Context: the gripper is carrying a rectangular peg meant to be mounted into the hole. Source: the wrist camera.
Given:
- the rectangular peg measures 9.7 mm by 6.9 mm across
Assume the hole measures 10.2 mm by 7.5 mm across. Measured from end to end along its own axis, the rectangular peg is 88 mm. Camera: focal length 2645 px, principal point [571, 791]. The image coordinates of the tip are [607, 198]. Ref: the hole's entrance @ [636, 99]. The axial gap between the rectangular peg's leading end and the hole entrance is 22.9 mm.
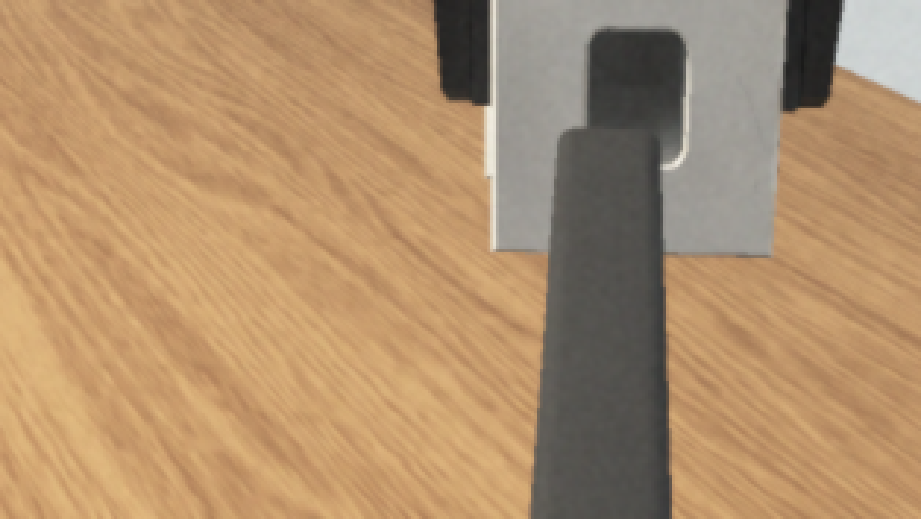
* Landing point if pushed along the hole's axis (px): [610, 99]

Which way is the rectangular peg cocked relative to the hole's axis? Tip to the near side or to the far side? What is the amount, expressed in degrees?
0 degrees
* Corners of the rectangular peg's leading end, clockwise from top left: [557, 127], [661, 129], [656, 267], [556, 265]
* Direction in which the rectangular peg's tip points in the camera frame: [0.02, -0.52, 0.85]
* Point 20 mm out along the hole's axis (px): [636, 185]
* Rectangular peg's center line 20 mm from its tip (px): [605, 304]
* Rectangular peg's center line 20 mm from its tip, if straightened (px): [605, 304]
